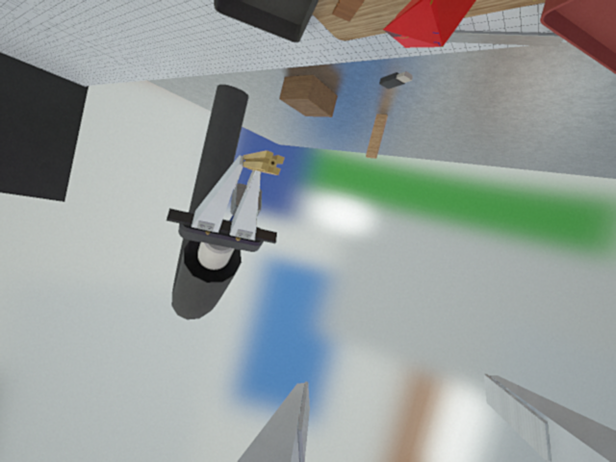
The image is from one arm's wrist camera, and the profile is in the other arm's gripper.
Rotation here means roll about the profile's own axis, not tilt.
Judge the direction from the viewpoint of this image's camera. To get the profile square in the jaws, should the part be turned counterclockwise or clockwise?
Counterclockwise
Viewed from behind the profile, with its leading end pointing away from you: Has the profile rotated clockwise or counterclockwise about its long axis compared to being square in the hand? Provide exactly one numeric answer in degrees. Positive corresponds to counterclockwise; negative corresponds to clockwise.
5
